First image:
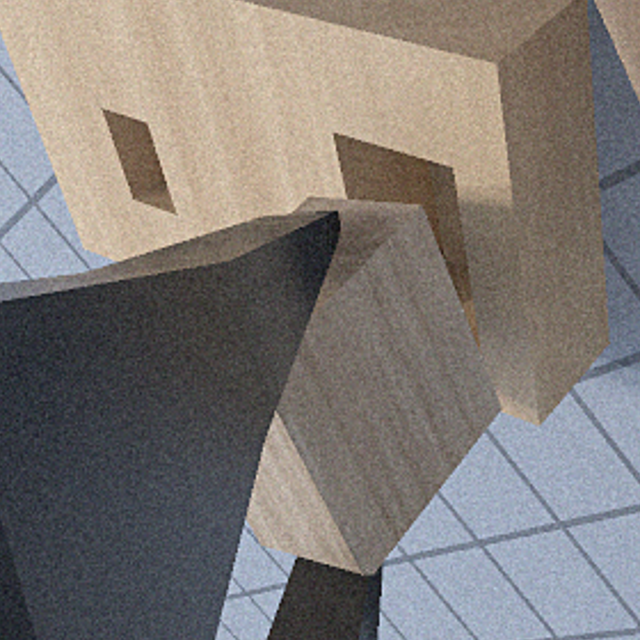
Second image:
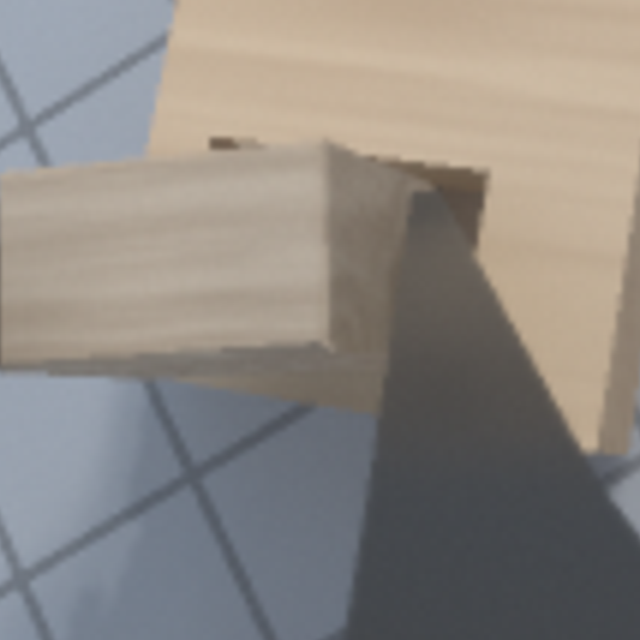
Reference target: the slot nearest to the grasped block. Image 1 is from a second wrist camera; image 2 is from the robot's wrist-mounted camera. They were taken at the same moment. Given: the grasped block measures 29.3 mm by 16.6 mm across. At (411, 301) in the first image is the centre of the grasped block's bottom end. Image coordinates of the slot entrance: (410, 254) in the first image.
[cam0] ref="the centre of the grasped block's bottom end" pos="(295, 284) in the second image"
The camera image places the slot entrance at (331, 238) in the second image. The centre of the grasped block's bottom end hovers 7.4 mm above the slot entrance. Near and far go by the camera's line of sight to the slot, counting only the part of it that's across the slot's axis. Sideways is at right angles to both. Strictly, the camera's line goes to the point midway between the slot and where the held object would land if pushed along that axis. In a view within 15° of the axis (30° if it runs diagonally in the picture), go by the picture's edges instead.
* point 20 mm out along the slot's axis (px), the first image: (305, 351)
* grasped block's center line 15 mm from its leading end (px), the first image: (335, 384)
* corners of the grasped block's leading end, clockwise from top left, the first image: (319, 198), (422, 206), (498, 399), (401, 382)
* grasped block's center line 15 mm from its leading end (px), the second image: (226, 271)
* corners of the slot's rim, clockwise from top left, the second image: (211, 136), (490, 171), (460, 347), (178, 303)
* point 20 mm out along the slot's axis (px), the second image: (255, 206)
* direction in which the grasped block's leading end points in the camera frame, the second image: [0.28, 0.15, 0.95]
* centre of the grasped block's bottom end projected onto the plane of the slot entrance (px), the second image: (322, 293)
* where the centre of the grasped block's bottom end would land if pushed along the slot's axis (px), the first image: (447, 266)
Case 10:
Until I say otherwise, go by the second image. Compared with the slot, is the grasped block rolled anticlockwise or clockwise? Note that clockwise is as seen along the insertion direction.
anticlockwise
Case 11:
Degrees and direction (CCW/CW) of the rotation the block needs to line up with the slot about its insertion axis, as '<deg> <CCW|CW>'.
12 CW
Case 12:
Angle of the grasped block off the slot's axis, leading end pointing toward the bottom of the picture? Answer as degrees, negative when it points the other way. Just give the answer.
-3
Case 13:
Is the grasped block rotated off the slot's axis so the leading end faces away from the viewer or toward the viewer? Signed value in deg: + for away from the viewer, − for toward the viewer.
-1
